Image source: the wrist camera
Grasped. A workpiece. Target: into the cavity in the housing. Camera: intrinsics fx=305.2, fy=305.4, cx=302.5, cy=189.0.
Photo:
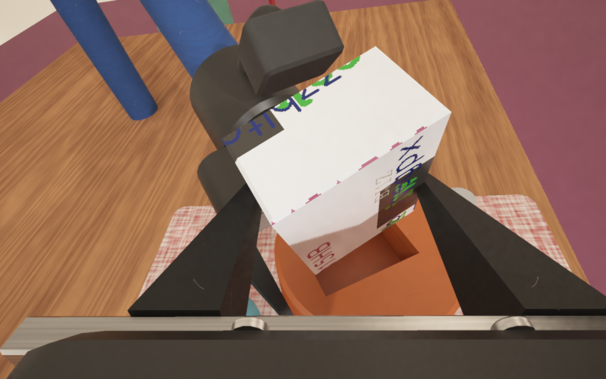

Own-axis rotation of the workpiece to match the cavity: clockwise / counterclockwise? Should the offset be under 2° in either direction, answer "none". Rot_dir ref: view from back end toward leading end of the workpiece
Clockwise
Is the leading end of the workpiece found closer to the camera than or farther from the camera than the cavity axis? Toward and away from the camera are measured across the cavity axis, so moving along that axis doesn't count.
Closer
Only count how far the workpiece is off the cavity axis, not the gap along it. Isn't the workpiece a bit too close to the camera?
Yes
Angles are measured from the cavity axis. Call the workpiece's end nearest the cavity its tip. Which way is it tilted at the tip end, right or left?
right
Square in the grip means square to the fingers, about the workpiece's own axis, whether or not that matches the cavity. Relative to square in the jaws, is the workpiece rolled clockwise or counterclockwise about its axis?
Counterclockwise
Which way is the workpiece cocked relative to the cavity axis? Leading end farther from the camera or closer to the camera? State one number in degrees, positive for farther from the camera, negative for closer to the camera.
18.3
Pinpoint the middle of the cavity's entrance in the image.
[357, 247]
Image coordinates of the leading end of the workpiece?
[345, 216]
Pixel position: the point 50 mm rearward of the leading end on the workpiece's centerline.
[331, 136]
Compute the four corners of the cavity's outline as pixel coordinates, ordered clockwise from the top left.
[297, 242], [382, 207], [419, 252], [325, 296]
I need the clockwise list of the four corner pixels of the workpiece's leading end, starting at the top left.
[285, 220], [371, 166], [409, 211], [316, 271]
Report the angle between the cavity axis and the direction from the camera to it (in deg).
32.2°
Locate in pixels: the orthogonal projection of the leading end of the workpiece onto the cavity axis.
[362, 211]
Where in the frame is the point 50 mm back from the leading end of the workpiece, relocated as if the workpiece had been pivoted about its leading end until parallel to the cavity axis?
[357, 88]
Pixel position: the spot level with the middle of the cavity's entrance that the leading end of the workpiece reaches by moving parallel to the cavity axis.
[342, 251]
